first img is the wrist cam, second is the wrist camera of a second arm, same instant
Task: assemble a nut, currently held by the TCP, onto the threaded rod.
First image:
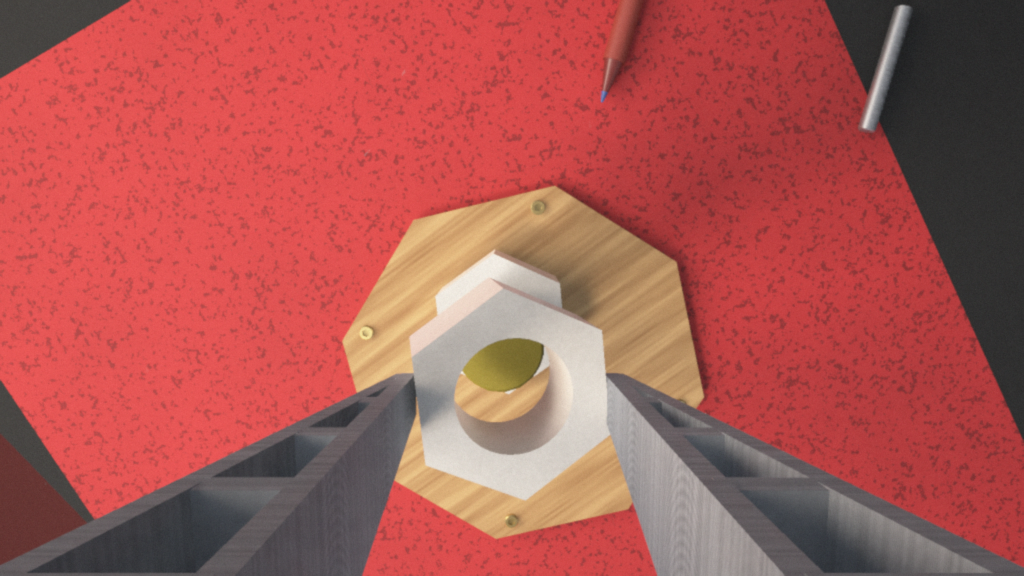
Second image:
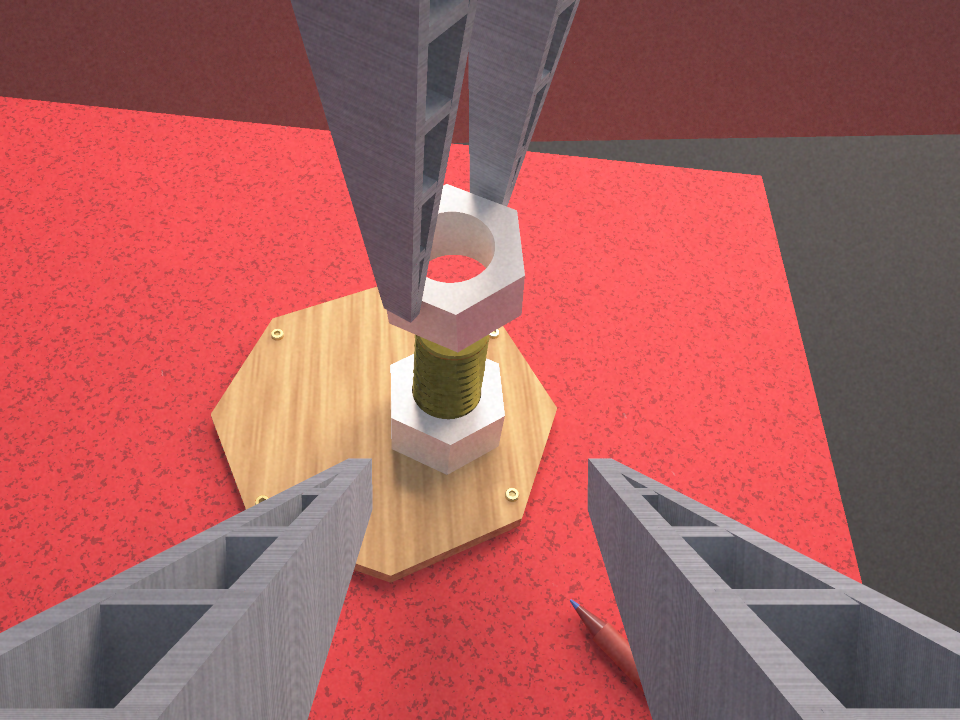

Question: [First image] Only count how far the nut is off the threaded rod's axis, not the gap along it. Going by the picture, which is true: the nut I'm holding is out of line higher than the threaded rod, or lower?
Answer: lower
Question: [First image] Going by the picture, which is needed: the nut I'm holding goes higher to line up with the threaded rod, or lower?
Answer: higher
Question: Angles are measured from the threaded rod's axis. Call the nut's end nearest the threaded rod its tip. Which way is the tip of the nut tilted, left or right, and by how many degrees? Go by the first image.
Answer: Left, 10 degrees
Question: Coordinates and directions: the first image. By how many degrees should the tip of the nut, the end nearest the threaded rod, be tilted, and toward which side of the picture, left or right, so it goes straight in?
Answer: 10° to the right
